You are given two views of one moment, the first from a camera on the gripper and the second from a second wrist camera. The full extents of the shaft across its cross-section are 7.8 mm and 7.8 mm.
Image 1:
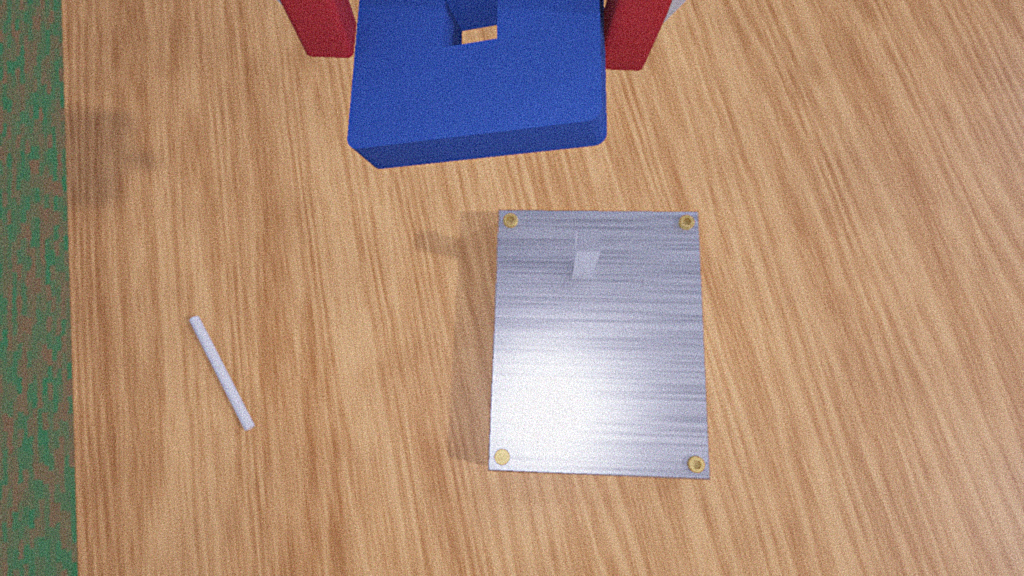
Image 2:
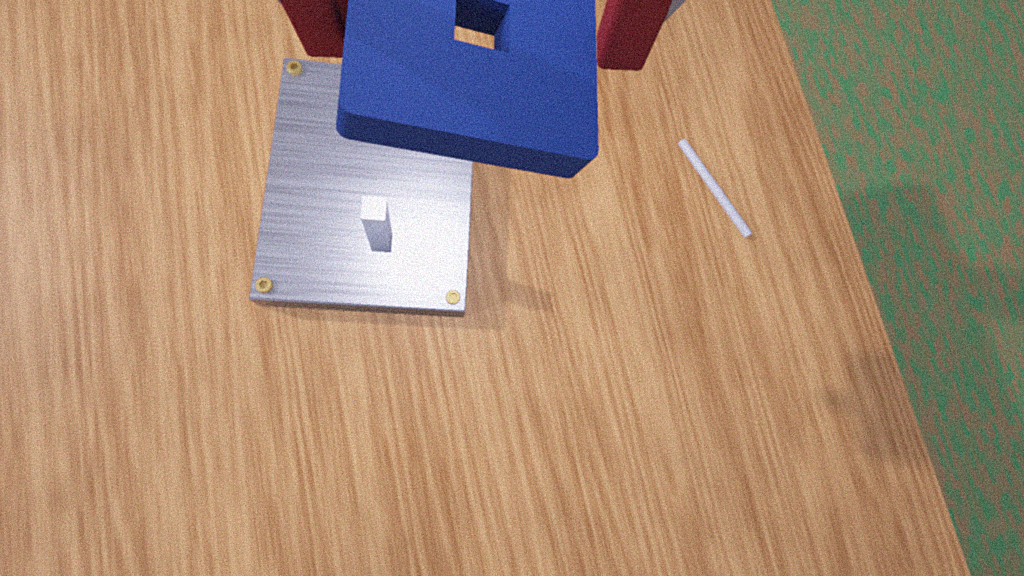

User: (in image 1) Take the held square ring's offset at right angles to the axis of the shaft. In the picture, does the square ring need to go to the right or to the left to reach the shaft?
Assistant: It needs to go to the right.
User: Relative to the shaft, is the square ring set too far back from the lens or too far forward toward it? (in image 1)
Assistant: Too far back from the lens, 4.3 mm.
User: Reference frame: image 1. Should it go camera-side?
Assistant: Yes.
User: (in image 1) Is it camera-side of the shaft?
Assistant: No.
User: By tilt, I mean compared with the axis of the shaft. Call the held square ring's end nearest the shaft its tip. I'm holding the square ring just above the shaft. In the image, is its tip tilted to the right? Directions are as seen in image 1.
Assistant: Yes
